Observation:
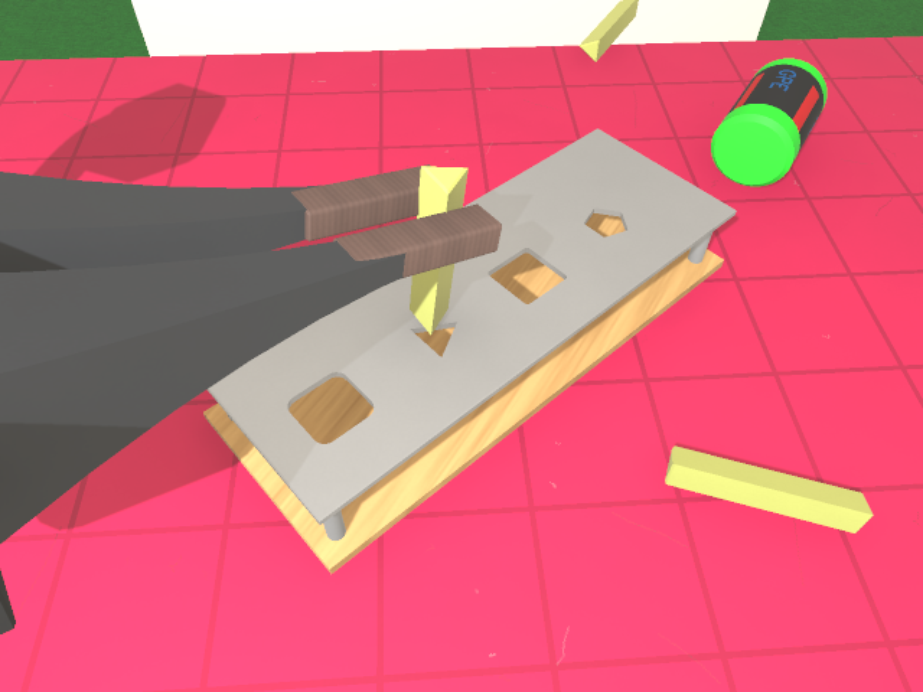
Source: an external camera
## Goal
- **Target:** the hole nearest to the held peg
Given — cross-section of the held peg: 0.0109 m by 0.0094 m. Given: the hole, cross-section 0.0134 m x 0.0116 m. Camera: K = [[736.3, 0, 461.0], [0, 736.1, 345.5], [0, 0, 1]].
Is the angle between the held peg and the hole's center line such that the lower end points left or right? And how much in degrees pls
Left, 6°

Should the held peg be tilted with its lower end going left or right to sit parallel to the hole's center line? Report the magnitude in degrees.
Right, 6°

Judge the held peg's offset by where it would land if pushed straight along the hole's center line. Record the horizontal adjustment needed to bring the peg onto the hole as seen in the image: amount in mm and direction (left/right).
1.8 mm right

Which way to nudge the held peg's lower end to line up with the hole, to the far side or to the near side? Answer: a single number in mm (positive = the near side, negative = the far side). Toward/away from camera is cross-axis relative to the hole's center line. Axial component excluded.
5.0

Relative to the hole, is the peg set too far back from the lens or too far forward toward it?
Too far back from the lens, 5.0 mm.

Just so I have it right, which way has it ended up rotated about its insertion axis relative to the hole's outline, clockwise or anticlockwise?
Clockwise
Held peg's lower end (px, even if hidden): (429,319)
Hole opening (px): (436,336)
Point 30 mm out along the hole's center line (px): (434,257)
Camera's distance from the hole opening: 20.3 cm
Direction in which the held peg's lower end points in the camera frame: [-0.11, 0.61, 0.79]
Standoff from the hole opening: 1.5 mm
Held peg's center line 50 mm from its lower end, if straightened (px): (424,173)
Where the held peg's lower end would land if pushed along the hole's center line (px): (429,322)
